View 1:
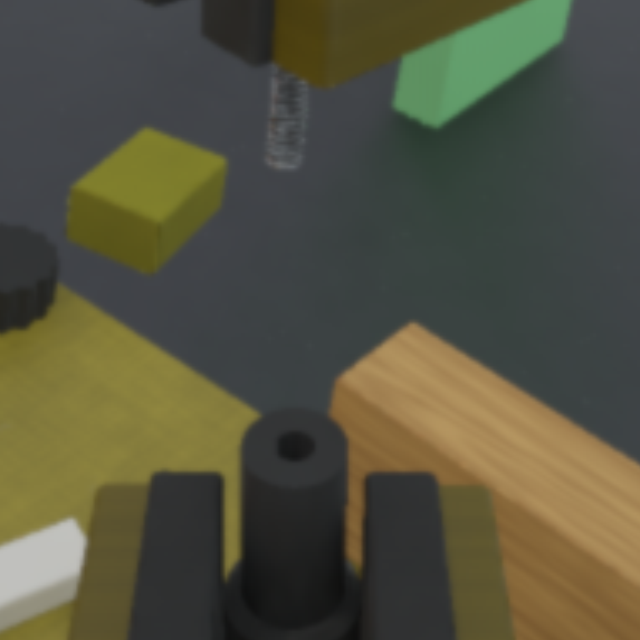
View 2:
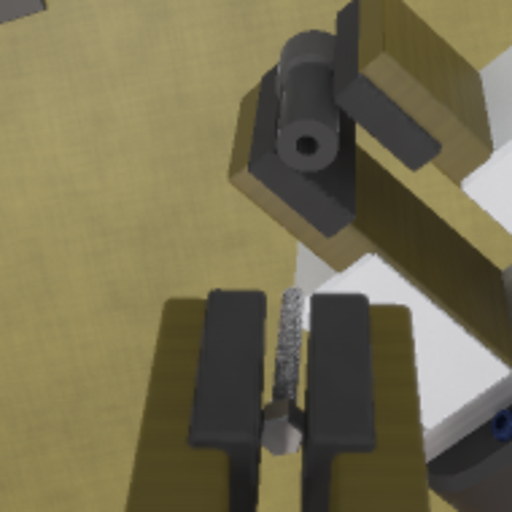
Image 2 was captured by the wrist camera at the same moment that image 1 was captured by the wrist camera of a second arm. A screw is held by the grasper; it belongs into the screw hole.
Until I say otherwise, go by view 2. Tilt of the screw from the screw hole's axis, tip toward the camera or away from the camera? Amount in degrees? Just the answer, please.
Away, 5°
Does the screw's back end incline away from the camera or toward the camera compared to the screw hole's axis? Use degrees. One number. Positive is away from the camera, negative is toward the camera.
-5
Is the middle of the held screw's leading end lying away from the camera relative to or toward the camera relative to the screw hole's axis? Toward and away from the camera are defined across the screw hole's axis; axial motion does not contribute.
Away
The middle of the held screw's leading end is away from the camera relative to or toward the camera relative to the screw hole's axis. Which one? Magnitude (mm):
Away, 2 mm
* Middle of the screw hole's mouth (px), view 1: (294, 446)
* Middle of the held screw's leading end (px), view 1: (283, 160)
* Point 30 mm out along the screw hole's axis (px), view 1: (299, 133)
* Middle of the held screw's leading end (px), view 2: (293, 295)
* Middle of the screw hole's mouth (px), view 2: (307, 145)
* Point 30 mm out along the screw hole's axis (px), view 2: (292, 295)
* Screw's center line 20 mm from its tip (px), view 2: (282, 420)
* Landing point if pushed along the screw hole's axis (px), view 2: (307, 155)
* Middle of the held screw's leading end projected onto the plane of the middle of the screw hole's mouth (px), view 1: (280, 456)
